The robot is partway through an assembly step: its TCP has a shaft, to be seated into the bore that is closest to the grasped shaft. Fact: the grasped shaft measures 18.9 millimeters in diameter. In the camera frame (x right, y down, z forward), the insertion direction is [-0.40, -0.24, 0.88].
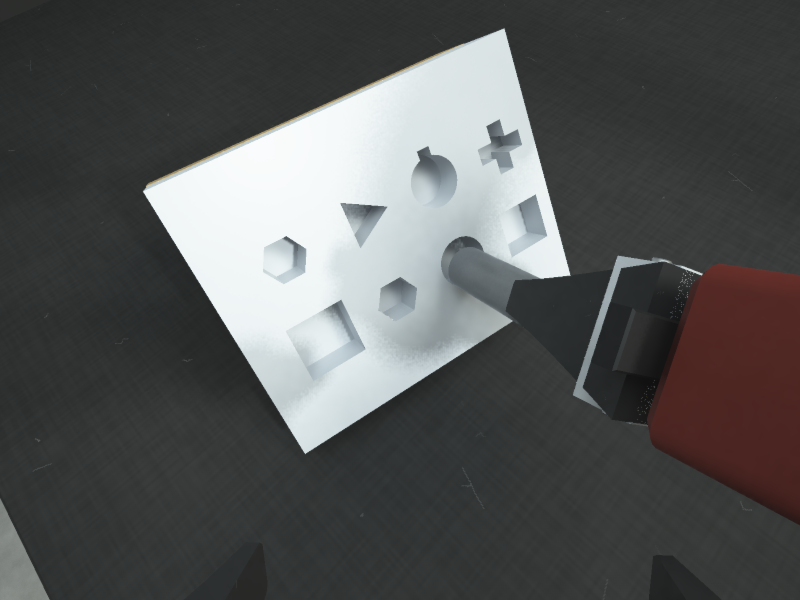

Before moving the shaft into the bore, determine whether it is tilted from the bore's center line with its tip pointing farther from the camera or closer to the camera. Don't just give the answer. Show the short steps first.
If it were straight, the shaft would be seen about 34° from end-on
It's seen about 38° from end-on
Its rear end leans 38 - 34 = 4° farther from the camera, so its tip points closer to the camera
Answer: closer
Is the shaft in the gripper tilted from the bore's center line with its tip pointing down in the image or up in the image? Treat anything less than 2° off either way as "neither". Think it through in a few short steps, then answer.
Tip at x=465, y=266
20 mm back along its center line: x=492, y=281
If it were straight, that would be at x=491, y=276
The difference has a component of 4.3 px down in the image
At about 2.45 px/mm, that's 4.3 / 2.45 = 1.8 mm
Its rear end leans asin(1.8 / 20) = 5° that way, so its tip points up in the image
Answer: up
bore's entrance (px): x=463, y=261
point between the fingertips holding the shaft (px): x=534, y=302
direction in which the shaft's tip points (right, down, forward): [-0.43, -0.34, 0.84]
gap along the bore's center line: 4.2 mm
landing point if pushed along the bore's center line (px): x=460, y=265
